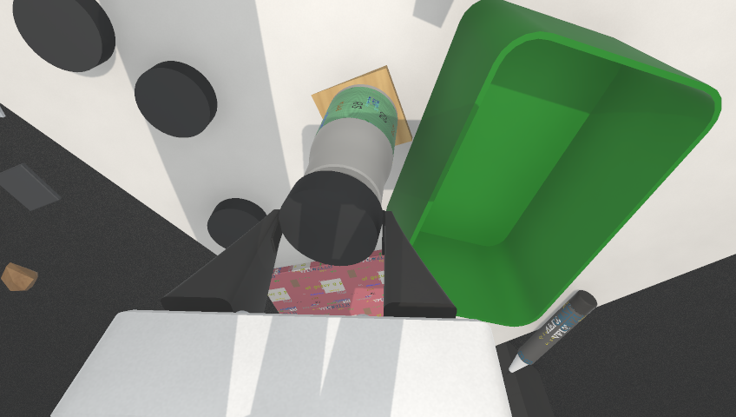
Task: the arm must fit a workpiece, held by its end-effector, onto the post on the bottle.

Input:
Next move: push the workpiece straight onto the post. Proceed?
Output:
Not yet. Swing the workpiece's rear end 5.0° right, pivoting on its leading end. Then guide it straight on.
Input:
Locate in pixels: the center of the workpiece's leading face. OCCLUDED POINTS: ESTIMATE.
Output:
(336,210)
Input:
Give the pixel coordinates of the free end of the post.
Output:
(339,200)
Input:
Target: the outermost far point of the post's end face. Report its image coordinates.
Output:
(331,228)
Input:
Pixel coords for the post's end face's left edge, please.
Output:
(300,189)
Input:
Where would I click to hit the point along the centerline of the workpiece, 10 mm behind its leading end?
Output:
(329,225)
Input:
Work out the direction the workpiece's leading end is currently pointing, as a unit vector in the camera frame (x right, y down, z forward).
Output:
[0.21, -0.63, 0.75]
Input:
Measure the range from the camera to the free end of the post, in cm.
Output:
17.3 cm
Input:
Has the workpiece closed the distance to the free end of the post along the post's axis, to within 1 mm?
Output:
No
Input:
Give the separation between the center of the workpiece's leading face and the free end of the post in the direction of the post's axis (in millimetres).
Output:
6.7 mm
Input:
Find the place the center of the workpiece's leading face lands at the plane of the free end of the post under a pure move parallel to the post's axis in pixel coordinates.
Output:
(338,201)
